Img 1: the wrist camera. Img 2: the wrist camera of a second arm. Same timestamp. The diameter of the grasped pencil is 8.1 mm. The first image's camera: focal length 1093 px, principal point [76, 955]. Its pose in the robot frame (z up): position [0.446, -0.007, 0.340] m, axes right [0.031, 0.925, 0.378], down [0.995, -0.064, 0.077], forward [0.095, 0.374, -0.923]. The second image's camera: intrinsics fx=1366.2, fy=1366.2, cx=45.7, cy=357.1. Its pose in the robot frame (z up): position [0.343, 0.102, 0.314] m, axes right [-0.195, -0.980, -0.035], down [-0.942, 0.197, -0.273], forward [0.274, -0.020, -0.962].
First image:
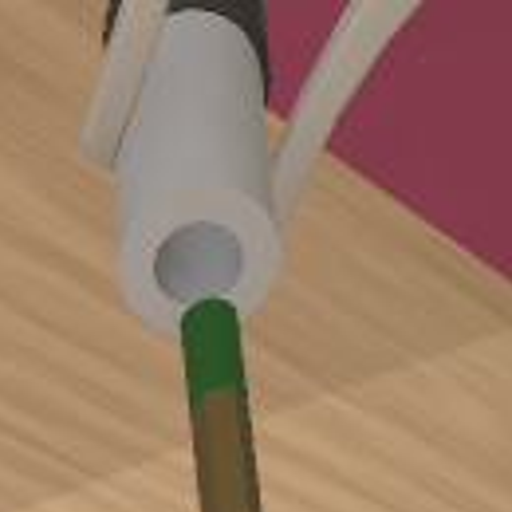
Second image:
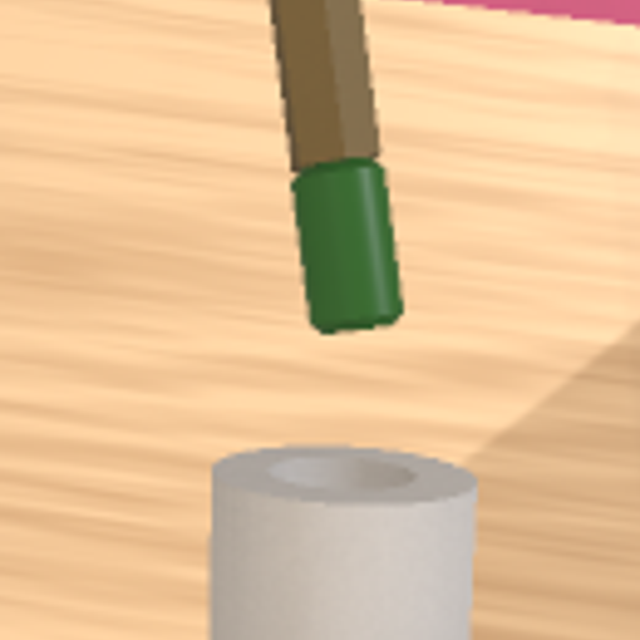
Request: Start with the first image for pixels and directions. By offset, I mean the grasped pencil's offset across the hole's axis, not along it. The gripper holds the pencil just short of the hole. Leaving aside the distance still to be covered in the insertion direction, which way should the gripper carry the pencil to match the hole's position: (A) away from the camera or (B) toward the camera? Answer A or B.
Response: A
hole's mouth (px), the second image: [341, 472]
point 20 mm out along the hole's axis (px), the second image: [348, 250]
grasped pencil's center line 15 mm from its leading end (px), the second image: [335, 158]
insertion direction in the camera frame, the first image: [0.00, -0.93, 0.36]

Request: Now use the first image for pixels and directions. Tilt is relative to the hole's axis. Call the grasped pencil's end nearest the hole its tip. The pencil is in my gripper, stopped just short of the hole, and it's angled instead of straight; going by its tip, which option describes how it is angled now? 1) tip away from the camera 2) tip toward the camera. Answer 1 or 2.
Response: 2

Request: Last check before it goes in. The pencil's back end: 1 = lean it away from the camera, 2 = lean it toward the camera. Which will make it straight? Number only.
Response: 2

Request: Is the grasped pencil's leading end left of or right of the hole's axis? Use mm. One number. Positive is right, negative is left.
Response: 0.9
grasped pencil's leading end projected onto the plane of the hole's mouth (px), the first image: [203, 248]
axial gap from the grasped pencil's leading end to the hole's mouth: 13.2 mm
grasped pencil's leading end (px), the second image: [358, 330]
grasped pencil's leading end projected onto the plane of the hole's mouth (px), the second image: [353, 479]
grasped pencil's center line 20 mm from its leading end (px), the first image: [223, 442]
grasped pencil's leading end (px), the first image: [208, 315]
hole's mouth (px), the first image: [198, 265]
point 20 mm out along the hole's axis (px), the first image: [204, 366]
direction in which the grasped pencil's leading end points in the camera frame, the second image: [0.13, 0.99, 0.01]
